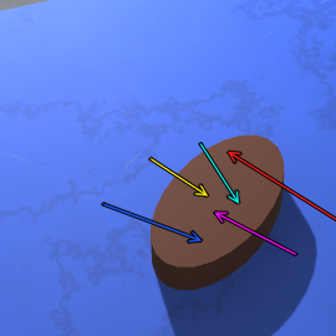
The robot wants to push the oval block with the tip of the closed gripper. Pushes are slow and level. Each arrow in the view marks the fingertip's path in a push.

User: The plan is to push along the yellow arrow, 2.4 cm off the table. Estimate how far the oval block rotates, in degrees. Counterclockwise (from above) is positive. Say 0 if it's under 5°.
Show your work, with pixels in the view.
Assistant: The push goes from (150, 158) to (206, 195).
In the view, it goes mostly right.
The center of mass is at (218, 210). Projected to the push's height, it's at (218, 202).
The push's line passes through the center of mass.
Pushing right, through the center of mass, slides it with almost no turn.
Answer: 0
